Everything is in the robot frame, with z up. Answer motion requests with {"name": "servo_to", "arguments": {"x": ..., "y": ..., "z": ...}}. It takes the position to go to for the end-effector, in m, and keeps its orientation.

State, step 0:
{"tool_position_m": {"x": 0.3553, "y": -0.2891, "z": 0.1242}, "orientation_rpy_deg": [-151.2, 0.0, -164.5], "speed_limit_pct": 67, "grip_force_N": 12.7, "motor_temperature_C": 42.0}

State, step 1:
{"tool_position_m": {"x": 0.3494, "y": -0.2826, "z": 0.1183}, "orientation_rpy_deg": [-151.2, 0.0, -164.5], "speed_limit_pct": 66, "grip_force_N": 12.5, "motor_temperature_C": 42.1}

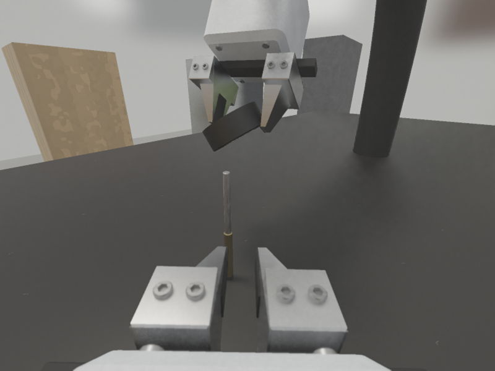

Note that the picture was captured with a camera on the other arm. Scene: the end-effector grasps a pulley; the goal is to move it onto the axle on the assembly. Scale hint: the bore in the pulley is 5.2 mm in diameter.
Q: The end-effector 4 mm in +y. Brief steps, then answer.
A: Now at {"x": 0.3494, "y": -0.2826, "z": 0.1183}
Move by {"x": 0.0000, "y": 0.0040, "z": 0.0000}
x: 0.3494 + 0.0000 = 0.3494
y: -0.2826 + 0.0040 = -0.2786
z: 0.1183 + 0.0000 = 0.1183
Answer: {"name": "servo_to", "arguments": {"x": 0.3494, "y": -0.2786, "z": 0.1183}}
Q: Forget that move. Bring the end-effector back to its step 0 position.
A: {"name": "servo_to", "arguments": {"x": 0.3553, "y": -0.2891, "z": 0.1242}}
